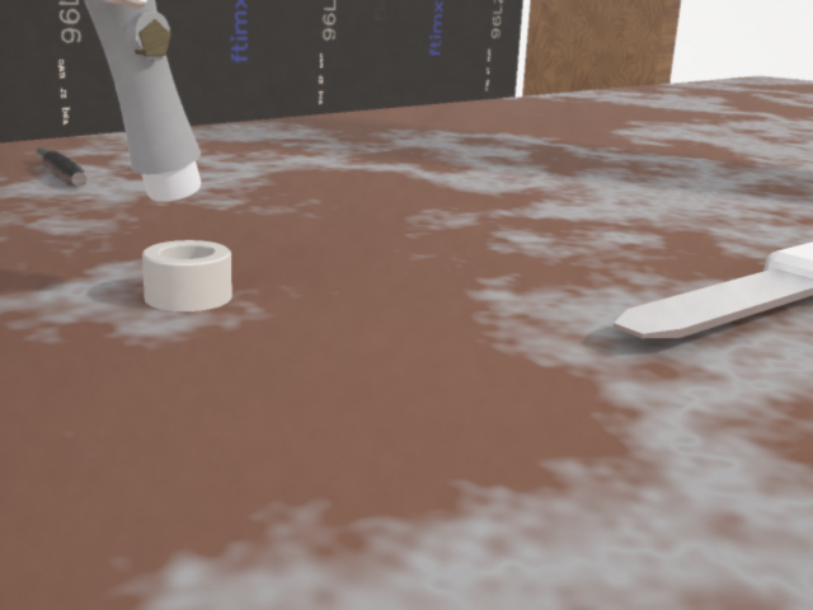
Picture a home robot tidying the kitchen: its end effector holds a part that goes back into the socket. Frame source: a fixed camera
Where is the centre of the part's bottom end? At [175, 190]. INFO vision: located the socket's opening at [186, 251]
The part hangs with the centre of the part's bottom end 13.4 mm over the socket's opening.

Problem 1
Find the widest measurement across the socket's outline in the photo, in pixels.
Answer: 54
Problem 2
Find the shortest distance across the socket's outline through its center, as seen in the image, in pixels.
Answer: 15
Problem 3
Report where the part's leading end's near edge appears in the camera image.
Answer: [176, 200]
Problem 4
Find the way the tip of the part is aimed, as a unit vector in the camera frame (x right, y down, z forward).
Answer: [0.13, 0.84, 0.52]
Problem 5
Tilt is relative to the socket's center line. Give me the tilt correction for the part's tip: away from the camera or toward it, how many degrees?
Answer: Toward the camera, 10°
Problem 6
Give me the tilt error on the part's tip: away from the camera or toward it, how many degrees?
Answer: Away from the camera, 10°
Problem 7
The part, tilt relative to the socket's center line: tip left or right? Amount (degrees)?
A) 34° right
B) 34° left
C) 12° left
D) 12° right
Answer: D
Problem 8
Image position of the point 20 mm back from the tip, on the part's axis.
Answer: [148, 99]
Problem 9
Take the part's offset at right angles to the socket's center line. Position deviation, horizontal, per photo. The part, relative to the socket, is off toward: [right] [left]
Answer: Left
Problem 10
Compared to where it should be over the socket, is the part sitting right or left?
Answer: left
